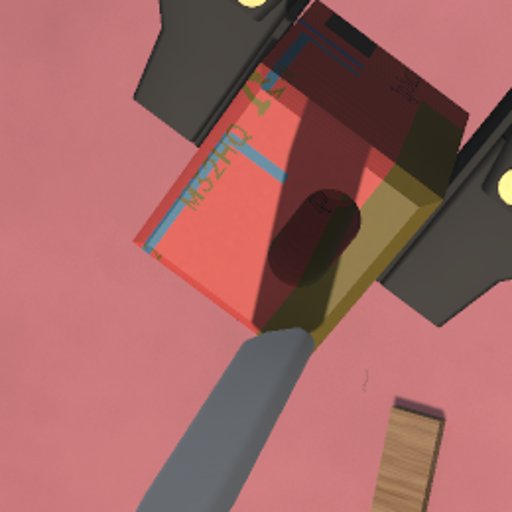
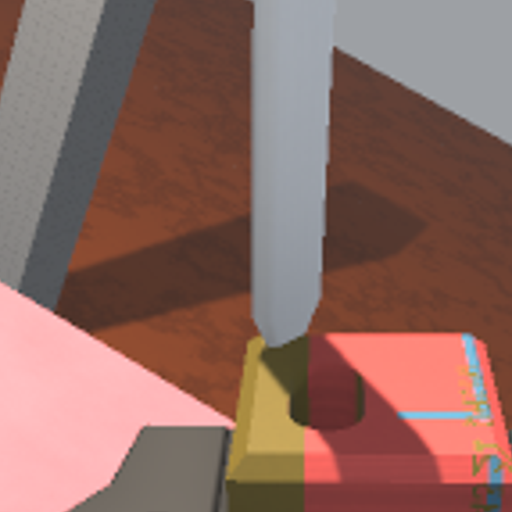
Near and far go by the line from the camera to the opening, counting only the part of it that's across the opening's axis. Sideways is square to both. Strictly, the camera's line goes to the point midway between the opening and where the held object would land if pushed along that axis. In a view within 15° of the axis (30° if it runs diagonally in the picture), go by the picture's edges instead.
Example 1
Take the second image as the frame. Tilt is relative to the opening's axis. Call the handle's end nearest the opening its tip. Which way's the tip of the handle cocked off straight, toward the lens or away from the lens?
Away
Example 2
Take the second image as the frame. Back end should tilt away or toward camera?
away
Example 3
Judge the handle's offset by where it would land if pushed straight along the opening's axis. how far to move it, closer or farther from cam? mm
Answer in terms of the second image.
closer, 13.1 mm
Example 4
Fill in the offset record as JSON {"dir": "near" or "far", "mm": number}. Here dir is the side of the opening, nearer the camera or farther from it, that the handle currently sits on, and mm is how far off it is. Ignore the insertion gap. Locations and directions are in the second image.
{"dir": "far", "mm": 13.1}
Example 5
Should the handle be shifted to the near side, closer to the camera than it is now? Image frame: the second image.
Yes
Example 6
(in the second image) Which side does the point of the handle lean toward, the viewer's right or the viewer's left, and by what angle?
The viewer's left, 2.3°
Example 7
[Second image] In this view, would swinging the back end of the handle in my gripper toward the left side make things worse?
No
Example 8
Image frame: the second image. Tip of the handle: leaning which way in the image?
Left
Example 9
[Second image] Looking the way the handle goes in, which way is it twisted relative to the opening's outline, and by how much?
Clockwise, 41.5°
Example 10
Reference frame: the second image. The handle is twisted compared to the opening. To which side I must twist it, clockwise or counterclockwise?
Counterclockwise
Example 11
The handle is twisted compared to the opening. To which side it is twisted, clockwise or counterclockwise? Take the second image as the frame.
Clockwise
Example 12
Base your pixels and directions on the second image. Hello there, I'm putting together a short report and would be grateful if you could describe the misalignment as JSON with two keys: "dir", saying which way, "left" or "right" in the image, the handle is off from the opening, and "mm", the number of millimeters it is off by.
{"dir": "left", "mm": 4.4}
